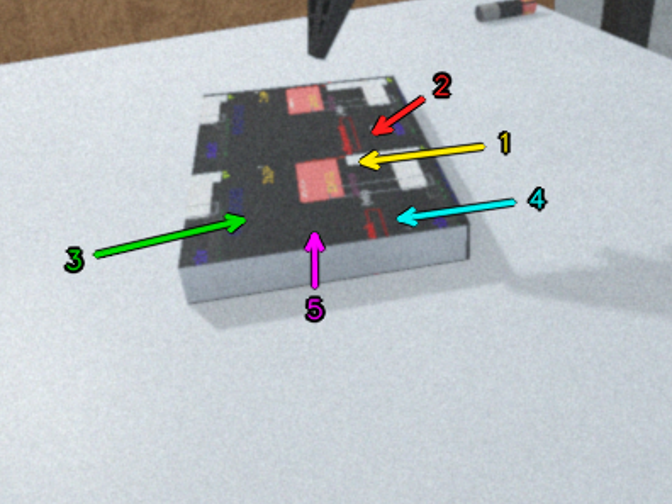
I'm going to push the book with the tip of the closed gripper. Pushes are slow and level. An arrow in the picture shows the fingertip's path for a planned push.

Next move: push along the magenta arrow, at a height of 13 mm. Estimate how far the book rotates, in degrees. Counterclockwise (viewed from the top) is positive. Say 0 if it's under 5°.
0
